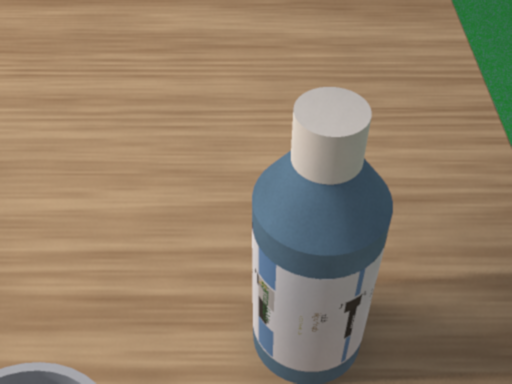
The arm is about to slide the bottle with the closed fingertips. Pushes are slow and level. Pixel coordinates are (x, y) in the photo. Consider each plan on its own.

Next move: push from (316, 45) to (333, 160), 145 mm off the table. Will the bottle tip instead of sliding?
Yes.

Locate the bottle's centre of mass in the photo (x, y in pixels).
(314, 263)

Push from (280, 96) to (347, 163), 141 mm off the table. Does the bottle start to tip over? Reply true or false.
true
